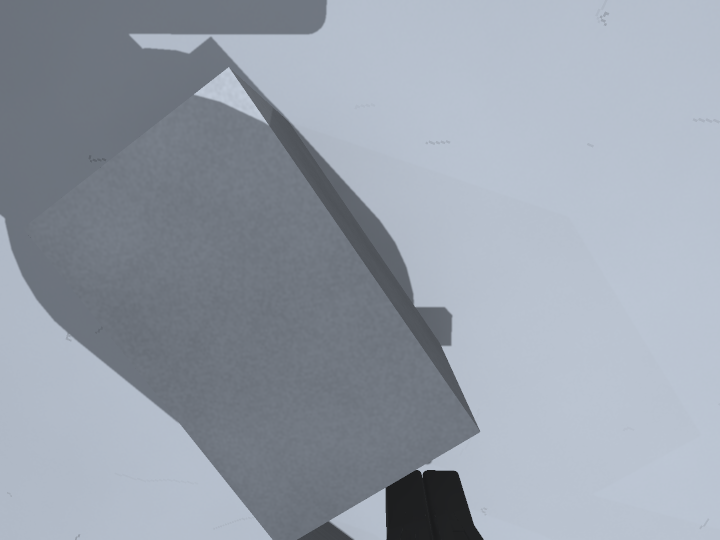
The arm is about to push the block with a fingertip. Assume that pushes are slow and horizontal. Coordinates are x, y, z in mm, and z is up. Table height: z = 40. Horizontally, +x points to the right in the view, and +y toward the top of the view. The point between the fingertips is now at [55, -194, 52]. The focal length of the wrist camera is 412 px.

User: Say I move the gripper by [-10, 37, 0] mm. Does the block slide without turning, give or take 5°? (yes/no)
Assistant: no

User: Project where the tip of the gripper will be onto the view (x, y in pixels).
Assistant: [386, 353]

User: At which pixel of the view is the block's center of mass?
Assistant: [285, 300]

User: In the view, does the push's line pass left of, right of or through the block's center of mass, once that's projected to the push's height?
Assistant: Right of it

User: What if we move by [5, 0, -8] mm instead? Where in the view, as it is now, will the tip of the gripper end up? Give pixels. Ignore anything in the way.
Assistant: [437, 470]
